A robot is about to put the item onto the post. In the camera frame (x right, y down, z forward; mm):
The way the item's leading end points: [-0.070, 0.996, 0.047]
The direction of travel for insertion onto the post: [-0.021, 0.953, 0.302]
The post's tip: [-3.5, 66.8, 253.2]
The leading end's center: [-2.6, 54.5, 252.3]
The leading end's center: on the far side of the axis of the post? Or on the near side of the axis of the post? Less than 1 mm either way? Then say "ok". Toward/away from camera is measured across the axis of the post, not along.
Far side
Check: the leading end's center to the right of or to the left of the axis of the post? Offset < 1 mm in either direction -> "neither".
neither
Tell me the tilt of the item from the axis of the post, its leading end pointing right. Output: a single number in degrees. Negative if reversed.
-3
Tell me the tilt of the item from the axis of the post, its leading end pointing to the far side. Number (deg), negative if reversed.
-15
